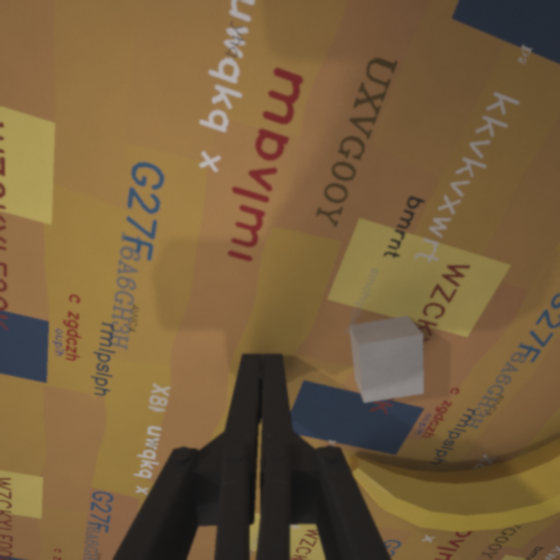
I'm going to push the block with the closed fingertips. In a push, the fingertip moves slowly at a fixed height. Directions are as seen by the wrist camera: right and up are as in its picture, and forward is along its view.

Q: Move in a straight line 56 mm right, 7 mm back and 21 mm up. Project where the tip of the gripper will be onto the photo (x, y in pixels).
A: [390, 331]

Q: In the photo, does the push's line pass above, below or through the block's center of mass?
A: Above it

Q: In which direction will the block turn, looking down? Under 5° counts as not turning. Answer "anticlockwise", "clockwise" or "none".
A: clockwise
